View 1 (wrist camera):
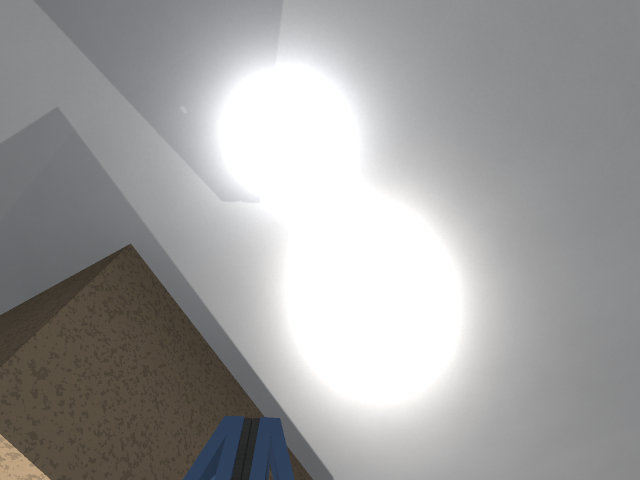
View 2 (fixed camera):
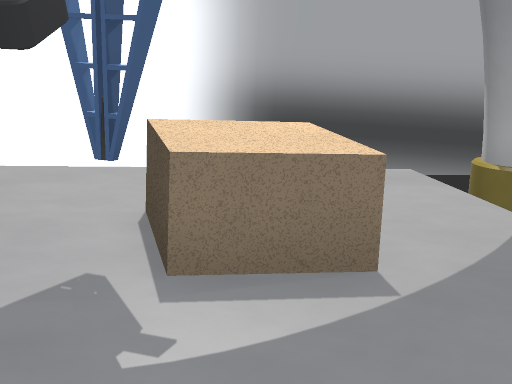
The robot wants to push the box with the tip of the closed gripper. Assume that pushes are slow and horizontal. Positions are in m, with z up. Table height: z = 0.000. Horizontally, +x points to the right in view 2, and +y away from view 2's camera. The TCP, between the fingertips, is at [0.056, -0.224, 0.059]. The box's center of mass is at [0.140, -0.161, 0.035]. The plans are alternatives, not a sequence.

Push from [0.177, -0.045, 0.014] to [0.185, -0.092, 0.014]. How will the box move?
It slides, and turns clockwise by about 10° (seen from above).

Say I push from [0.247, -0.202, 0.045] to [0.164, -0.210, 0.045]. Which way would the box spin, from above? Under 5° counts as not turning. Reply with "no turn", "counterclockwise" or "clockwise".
clockwise
